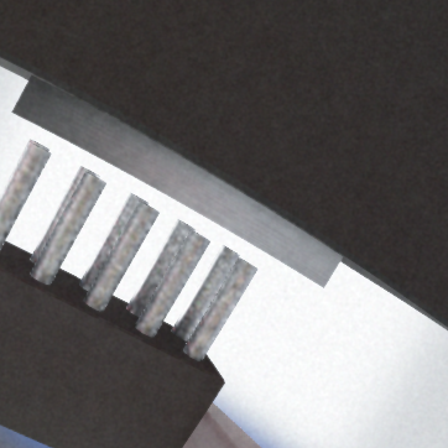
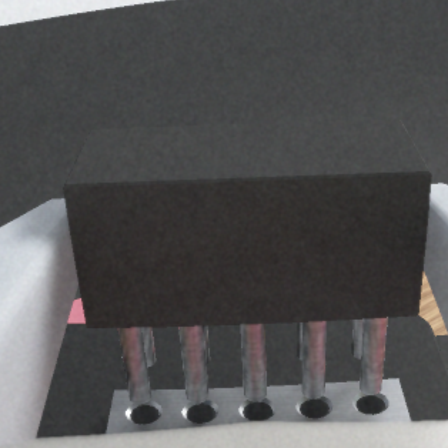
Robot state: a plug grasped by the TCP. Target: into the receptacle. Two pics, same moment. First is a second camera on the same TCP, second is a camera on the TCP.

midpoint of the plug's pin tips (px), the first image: (144, 201)
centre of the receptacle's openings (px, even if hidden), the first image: (165, 191)
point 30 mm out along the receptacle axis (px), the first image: (51, 389)
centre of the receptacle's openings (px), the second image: (258, 428)
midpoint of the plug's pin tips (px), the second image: (254, 375)
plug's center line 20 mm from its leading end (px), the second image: (250, 256)
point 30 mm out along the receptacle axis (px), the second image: (250, 236)
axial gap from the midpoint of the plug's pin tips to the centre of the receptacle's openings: 2.9 mm
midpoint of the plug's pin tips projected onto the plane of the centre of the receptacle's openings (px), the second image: (255, 390)
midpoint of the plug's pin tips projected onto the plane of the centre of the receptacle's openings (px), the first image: (155, 183)
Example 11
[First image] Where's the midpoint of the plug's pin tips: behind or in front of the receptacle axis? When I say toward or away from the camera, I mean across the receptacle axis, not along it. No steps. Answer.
behind
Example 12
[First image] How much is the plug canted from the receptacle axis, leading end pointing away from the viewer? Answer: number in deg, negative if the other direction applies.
1
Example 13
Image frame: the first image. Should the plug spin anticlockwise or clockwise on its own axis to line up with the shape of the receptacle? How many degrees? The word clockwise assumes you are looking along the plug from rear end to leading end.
0°
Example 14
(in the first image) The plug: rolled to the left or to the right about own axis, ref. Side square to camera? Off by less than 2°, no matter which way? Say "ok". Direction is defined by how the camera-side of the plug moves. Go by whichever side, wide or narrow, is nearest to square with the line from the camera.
right
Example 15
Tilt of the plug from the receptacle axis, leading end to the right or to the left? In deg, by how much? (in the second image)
0°
